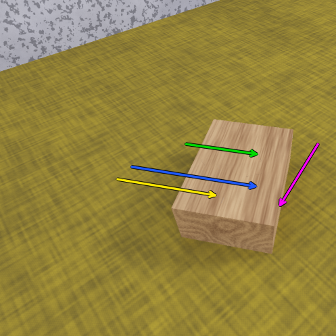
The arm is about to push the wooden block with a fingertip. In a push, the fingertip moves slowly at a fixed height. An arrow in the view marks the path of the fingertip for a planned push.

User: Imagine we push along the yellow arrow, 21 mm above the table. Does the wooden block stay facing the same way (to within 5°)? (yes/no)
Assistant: no
